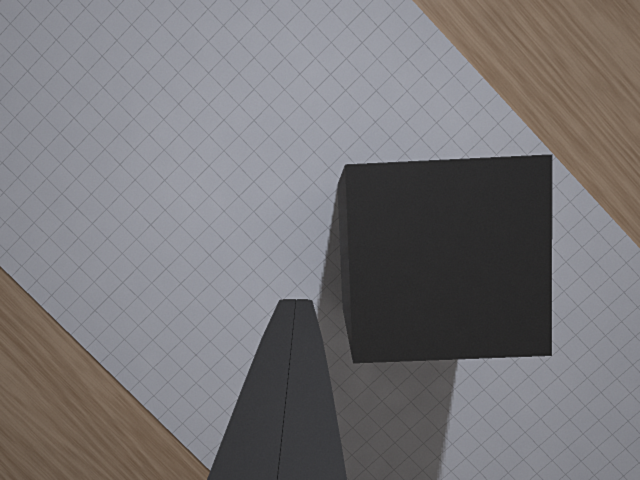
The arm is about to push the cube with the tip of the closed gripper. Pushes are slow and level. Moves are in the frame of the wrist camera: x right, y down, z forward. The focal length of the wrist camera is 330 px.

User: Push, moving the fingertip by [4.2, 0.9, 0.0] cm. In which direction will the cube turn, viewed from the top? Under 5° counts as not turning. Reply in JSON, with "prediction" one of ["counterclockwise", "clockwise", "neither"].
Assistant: {"prediction": "counterclockwise"}

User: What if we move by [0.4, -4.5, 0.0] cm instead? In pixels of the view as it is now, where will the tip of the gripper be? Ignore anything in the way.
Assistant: [308, 187]

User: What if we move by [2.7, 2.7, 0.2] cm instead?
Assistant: [368, 378]

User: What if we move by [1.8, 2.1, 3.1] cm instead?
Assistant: [339, 340]
